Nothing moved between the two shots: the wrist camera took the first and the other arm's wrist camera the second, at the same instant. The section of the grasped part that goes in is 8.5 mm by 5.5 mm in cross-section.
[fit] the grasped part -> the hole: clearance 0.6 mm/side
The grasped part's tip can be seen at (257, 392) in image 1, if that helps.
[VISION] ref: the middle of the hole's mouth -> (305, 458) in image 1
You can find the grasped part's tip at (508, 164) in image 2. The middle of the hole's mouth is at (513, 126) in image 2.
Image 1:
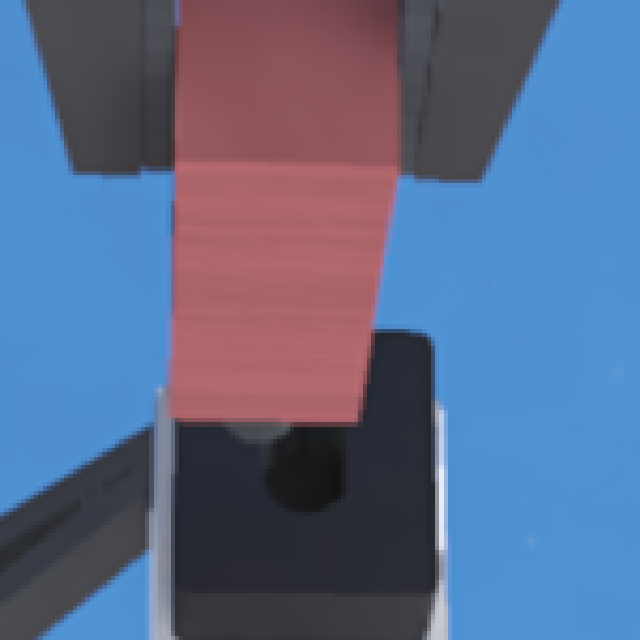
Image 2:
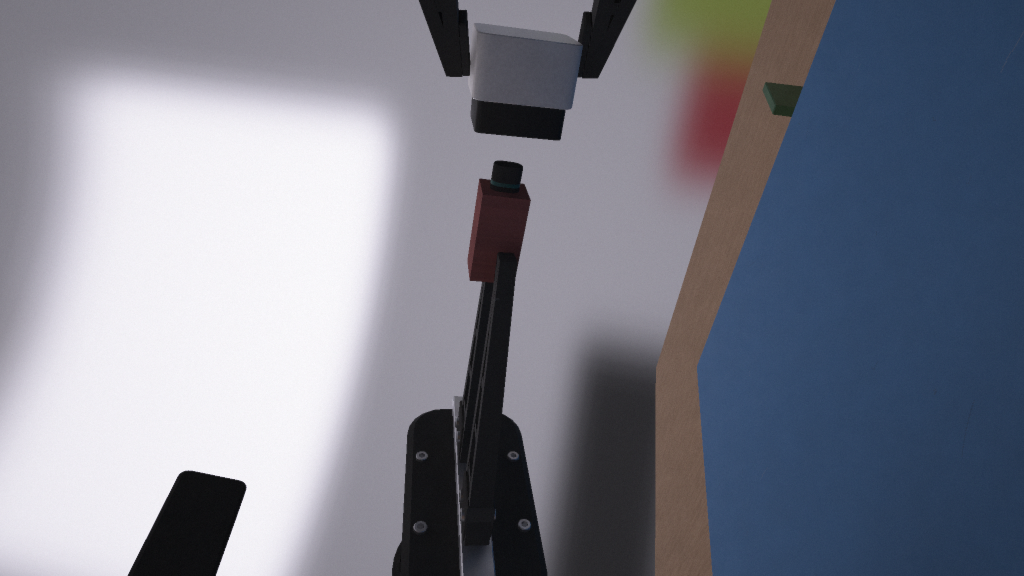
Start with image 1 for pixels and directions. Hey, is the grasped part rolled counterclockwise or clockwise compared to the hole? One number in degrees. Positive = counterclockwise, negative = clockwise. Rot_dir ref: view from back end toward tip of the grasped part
0.0

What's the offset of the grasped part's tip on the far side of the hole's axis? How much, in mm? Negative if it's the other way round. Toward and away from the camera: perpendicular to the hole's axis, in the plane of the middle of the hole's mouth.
-1.1

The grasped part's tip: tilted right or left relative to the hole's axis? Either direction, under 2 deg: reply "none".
none

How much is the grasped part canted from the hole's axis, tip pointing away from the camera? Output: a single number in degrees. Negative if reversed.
2.2

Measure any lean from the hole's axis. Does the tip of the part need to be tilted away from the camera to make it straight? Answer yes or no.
no
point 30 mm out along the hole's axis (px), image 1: (333, 195)
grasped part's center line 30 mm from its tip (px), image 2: (492, 258)
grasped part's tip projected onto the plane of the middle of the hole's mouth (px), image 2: (513, 130)
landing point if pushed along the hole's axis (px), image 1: (252, 465)
